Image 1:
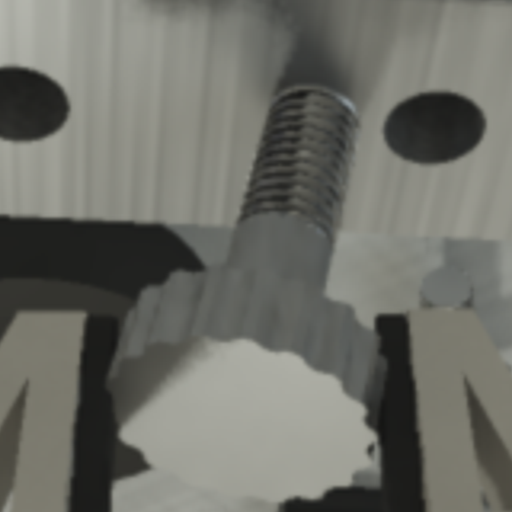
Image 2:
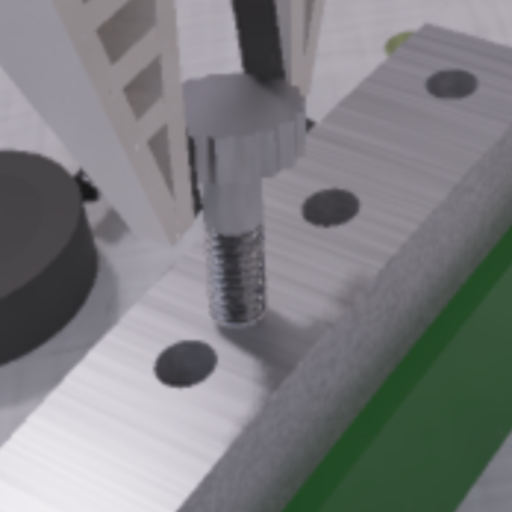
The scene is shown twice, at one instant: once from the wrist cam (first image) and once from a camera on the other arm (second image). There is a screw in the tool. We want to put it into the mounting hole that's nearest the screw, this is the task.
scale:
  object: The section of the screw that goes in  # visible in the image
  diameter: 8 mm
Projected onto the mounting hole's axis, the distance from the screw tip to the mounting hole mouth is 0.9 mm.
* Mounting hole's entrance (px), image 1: [434, 128]
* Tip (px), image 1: [315, 116]
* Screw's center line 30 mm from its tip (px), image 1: [241, 411]
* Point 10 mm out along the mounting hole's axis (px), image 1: [445, 216]
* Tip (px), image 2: [238, 312]
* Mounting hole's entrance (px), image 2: [185, 363]
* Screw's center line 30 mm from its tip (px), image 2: [228, 111]
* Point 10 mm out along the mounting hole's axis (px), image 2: [171, 310]
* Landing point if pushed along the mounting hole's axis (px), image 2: [239, 317]
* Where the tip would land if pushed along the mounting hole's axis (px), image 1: [314, 109]
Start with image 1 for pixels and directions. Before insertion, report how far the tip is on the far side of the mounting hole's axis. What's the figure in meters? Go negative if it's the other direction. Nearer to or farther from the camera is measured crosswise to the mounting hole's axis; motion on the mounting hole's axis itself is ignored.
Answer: -0.0035
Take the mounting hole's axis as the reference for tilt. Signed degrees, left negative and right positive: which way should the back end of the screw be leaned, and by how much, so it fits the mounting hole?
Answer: +12°
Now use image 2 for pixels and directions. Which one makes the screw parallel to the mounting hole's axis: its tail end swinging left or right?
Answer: Left
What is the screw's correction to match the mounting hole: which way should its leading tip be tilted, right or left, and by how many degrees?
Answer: Right, 8 degrees
